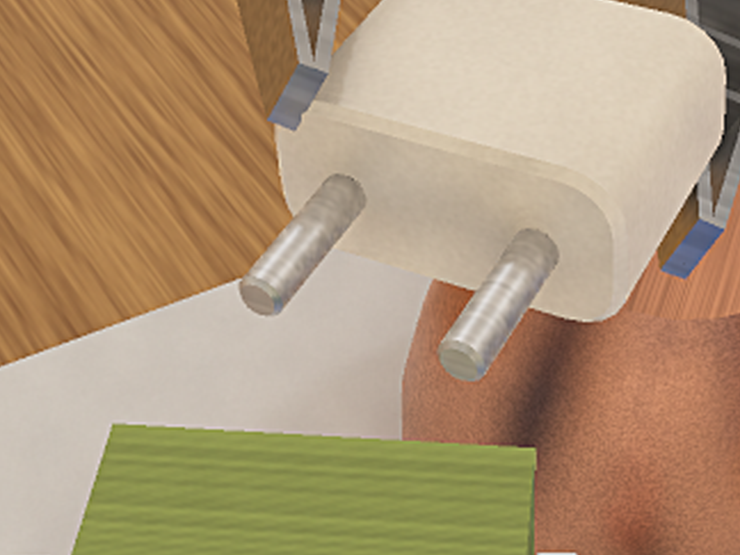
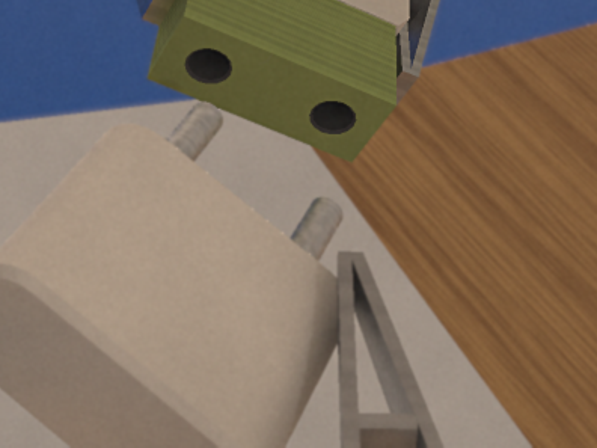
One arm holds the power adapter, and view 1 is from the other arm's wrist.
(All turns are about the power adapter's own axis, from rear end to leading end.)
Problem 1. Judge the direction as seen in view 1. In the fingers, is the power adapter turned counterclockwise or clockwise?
Counterclockwise

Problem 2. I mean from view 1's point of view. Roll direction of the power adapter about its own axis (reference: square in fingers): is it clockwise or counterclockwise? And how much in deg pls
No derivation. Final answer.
31 deg counterclockwise

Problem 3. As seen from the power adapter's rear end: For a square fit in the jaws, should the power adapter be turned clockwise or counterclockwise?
Counterclockwise

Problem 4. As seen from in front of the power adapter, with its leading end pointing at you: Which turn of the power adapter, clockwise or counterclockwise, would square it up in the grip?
Clockwise
